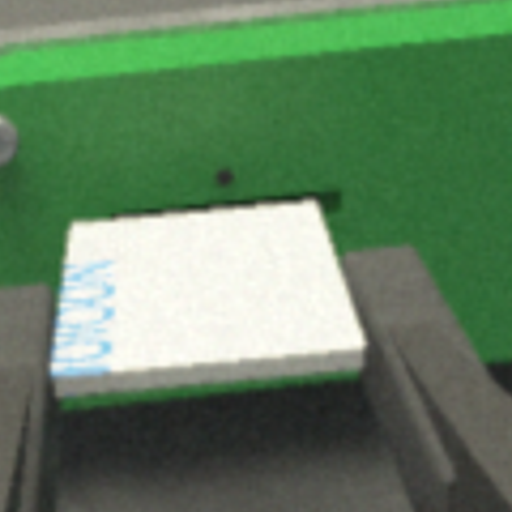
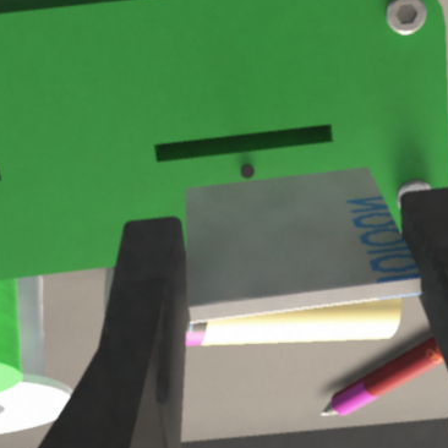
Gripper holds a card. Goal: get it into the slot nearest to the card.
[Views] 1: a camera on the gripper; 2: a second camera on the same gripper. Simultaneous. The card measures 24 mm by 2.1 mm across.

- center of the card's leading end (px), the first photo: [194, 223]
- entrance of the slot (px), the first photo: [227, 213]
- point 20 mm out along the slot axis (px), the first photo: [244, 288]
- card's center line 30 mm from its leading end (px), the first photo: [207, 360]
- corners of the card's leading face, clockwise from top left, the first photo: [72, 224], [315, 201], [316, 221], [74, 244]
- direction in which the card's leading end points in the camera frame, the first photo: [-0.05, -0.38, 0.92]
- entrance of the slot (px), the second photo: [244, 143]
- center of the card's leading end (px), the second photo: [277, 184]
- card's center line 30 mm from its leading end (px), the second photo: [304, 291]
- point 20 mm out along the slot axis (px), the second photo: [250, 198]
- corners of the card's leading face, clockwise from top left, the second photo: [185, 187], [367, 166], [368, 181], [187, 202]
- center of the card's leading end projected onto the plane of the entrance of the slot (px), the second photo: [273, 159]
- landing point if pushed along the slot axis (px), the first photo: [189, 191]

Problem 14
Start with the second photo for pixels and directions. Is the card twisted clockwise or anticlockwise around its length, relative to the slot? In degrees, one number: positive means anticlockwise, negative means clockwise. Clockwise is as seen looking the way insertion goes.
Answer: -0.5

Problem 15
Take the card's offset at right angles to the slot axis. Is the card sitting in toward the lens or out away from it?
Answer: out

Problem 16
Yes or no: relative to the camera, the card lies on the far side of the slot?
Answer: Yes

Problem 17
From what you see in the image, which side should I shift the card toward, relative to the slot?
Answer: The left

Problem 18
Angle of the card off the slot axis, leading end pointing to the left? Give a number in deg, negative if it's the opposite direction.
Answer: +1.1

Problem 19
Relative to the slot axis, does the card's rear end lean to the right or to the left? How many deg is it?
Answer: right, 1.1°

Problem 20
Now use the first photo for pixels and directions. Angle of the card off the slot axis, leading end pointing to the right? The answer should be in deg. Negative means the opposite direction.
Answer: +1.1

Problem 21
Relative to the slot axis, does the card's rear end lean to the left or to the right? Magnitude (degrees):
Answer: left, 1.1°
